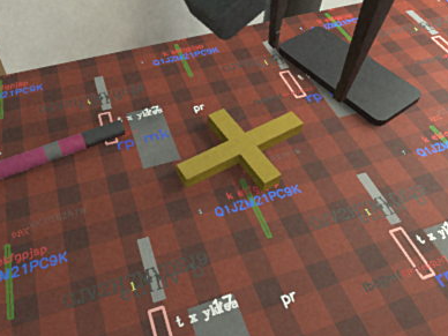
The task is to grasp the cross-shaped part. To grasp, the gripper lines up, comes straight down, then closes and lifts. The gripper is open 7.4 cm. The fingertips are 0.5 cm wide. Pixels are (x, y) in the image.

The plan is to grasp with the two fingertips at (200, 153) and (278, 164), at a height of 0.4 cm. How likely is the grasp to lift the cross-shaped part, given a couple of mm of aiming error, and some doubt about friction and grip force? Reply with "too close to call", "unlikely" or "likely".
likely
